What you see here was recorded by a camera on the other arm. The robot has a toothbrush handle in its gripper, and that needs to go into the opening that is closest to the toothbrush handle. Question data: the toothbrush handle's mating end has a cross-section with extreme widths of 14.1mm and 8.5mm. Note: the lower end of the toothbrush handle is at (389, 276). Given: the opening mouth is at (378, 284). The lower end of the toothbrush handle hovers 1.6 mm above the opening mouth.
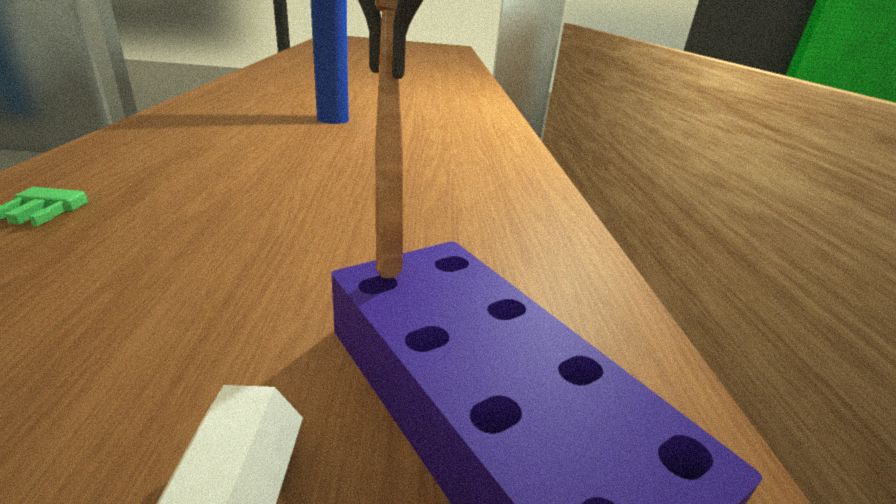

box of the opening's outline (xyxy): [358, 275, 397, 294]
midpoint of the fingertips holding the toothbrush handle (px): (386, 75)
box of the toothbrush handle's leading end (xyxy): [381, 274, 397, 278]
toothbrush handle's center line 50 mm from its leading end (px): (389, 177)
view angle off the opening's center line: 56.3°
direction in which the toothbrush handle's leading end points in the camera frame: [-0.02, 0.98, 0.19]
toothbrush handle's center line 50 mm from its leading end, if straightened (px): (391, 184)
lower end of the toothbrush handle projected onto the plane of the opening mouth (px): (389, 279)

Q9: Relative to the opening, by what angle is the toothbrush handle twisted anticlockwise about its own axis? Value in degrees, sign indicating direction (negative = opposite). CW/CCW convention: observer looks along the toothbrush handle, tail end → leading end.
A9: -0.6

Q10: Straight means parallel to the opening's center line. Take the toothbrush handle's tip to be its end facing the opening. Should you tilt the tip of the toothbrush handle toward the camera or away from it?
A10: away

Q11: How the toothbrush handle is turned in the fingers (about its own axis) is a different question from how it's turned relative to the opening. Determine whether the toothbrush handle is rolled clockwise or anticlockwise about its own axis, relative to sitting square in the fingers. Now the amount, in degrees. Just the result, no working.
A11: clockwise, 11.3°

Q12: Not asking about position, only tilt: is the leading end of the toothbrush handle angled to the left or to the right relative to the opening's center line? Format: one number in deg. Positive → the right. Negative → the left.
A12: 1.2

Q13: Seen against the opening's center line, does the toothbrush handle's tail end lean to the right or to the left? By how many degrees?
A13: left, 1.2°

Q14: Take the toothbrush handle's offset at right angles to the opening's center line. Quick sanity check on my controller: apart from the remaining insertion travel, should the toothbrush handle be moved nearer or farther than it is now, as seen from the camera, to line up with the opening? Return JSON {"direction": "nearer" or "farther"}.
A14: {"direction": "nearer"}
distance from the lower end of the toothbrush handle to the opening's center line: 0.8 cm
